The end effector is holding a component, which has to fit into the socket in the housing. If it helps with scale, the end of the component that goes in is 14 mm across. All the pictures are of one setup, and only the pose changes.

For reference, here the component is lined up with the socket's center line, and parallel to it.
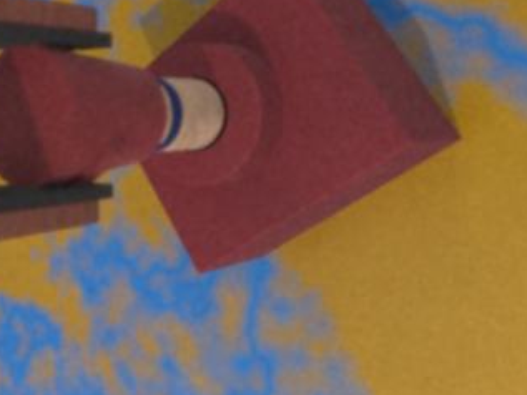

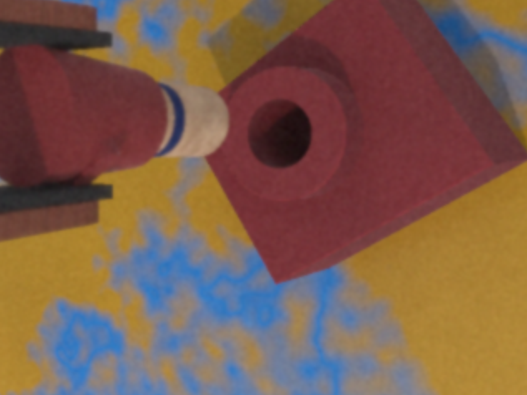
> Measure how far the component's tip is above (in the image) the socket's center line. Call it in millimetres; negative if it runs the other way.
2.9

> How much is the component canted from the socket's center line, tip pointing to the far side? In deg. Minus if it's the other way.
-2

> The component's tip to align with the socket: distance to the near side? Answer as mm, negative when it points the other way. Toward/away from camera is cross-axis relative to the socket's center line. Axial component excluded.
5.9
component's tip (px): [200, 121]
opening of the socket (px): [278, 133]

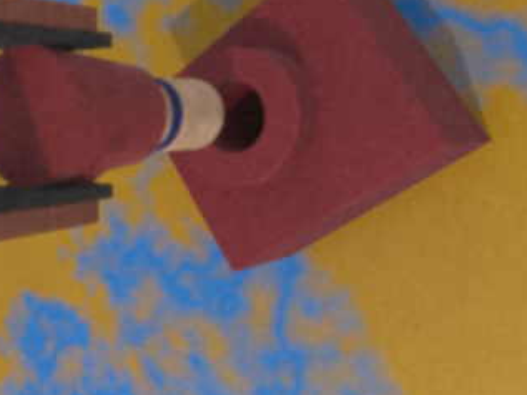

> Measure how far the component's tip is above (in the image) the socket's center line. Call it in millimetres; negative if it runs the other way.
0.7

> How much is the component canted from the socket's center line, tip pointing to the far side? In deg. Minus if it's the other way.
0

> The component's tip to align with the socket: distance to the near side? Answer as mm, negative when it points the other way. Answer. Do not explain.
2.8
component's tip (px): [194, 114]
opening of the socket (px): [232, 117]
